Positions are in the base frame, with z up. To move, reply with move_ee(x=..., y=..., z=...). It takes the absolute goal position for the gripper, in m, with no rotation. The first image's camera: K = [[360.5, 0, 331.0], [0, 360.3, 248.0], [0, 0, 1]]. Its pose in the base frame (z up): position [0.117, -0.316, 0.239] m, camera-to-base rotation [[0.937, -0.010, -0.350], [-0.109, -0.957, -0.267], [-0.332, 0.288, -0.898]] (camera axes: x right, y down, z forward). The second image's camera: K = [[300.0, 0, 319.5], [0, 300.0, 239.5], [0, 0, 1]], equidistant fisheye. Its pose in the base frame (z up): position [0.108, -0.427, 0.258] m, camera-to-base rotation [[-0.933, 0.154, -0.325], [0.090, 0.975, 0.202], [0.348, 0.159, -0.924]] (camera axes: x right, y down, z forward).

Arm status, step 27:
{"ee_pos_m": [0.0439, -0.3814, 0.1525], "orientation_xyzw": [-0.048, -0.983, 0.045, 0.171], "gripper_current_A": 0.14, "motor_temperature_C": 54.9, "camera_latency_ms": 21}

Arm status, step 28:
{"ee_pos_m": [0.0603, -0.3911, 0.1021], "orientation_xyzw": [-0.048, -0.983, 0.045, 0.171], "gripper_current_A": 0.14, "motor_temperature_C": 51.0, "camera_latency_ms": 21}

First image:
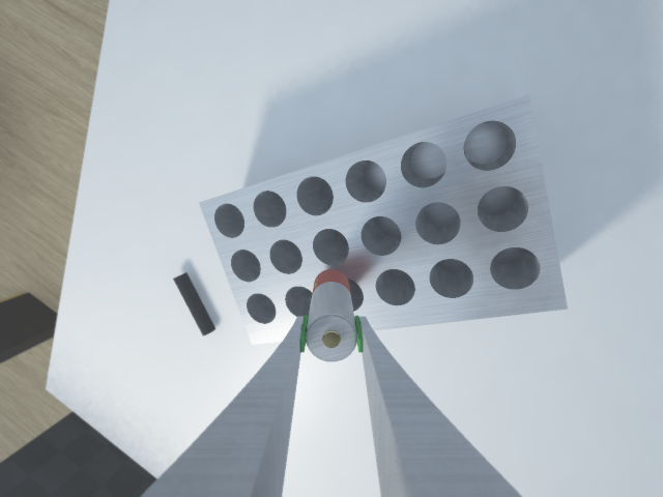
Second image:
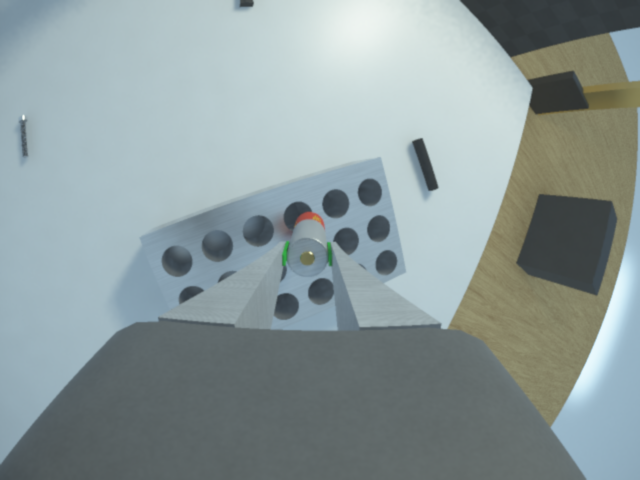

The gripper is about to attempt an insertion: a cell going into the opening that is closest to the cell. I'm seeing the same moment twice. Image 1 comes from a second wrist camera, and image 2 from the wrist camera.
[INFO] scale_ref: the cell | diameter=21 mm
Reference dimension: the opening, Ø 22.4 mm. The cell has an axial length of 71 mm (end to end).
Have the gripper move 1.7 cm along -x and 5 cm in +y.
move_ee(x=0.0433, y=-0.3411, z=0.1021)
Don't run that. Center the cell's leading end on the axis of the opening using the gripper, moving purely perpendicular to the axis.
move_ee(x=0.0671, y=-0.3985, z=0.1021)
